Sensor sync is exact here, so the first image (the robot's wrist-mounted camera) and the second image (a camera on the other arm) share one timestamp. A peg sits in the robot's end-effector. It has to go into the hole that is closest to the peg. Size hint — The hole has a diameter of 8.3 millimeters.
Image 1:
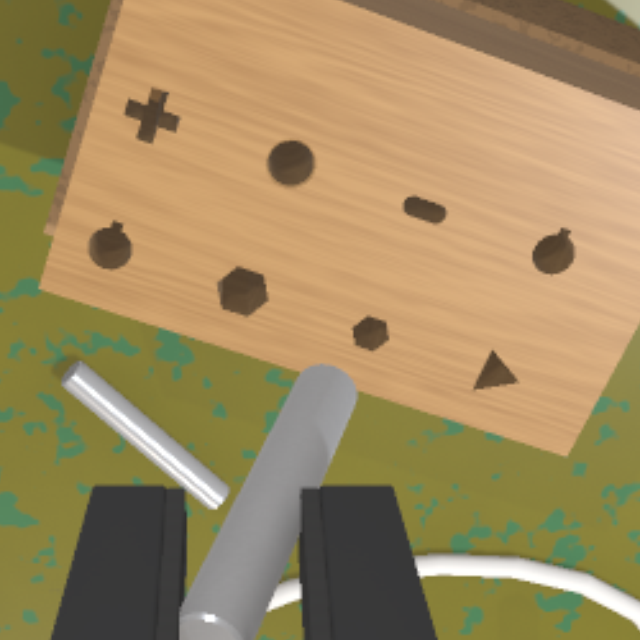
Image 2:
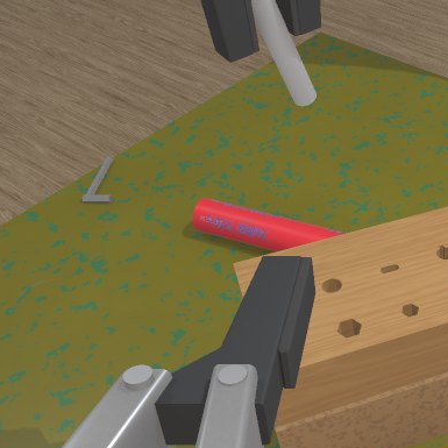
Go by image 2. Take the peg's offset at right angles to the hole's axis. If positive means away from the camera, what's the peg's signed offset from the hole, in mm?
+1.1 mm
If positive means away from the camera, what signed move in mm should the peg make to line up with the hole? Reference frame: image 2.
-1.1 mm
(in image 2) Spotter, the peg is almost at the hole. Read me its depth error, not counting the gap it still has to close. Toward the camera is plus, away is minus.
-1.1 mm
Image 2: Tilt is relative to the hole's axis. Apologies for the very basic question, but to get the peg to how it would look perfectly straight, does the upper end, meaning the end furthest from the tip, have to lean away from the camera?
Yes
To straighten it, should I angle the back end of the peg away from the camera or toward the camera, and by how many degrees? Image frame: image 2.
Away from the camera, 10 degrees
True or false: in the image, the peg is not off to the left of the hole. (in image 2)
True
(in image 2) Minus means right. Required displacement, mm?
1.2 mm
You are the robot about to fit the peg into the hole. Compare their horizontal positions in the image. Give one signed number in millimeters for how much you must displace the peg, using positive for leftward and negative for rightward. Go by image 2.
+1.2 mm
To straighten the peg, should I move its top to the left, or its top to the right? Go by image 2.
Top to the right
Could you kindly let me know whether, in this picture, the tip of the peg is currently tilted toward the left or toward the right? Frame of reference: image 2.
The tip is tilted toward the right.
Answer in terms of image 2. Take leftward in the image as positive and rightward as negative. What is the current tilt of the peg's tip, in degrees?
-13°
